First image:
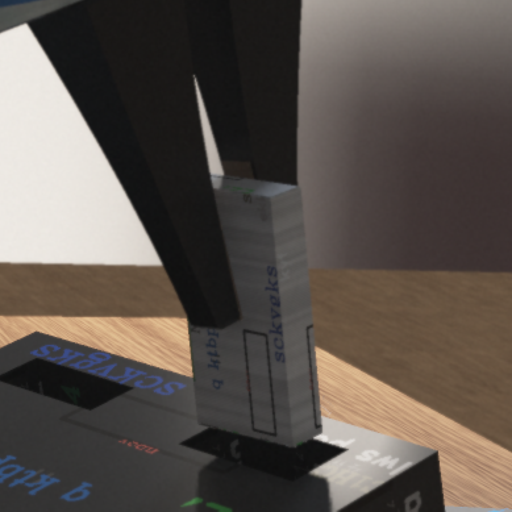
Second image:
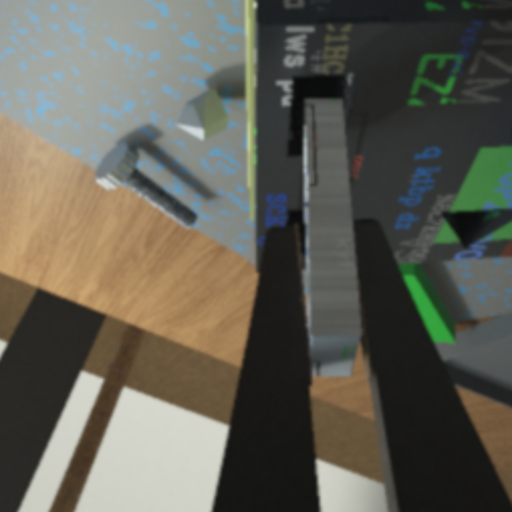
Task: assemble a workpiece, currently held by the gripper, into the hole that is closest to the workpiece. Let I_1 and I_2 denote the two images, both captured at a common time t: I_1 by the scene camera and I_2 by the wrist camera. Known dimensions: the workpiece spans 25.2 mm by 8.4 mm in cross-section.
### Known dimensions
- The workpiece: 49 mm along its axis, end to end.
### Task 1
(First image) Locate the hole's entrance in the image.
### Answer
(262, 446)

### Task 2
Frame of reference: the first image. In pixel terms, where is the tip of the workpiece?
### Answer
(259, 429)

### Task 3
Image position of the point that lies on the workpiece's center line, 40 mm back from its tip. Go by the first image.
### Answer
(240, 230)

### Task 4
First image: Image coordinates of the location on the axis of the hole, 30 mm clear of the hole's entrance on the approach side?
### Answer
(241, 303)

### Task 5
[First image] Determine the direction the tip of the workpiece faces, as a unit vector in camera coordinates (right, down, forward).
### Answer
[0.07, 0.97, 0.24]

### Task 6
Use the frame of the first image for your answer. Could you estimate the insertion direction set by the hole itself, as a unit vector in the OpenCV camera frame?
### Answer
[0.11, 0.94, 0.31]

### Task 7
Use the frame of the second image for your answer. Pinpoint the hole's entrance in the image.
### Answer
(319, 118)

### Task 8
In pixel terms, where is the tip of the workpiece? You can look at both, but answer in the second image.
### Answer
(322, 130)

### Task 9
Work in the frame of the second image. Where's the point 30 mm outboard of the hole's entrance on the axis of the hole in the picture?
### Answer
(336, 233)

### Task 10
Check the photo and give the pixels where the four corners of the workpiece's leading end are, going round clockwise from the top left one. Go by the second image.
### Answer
(305, 98), (342, 98), (336, 159), (304, 159)

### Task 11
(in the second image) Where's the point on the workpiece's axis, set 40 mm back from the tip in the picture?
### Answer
(330, 304)

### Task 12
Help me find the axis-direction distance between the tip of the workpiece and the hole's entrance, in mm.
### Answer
4 mm

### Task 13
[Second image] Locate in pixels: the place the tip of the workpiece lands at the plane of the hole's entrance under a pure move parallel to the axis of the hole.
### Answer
(320, 118)

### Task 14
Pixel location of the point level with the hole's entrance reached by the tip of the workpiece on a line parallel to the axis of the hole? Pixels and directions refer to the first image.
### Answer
(262, 446)

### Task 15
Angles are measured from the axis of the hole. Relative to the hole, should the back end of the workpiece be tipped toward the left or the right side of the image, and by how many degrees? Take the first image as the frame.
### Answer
Toward the left side, 3 degrees

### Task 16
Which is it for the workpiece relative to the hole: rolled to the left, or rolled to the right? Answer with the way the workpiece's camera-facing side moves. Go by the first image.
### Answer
Right

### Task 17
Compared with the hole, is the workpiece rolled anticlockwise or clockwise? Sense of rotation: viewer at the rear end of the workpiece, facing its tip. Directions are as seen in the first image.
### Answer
Anticlockwise

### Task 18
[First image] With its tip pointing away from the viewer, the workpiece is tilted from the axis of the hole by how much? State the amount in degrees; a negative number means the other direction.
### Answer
-4

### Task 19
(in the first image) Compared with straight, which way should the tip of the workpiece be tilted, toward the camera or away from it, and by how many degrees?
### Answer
Away from the camera, 4°

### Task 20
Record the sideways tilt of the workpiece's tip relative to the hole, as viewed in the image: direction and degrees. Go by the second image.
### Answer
Right, 5°
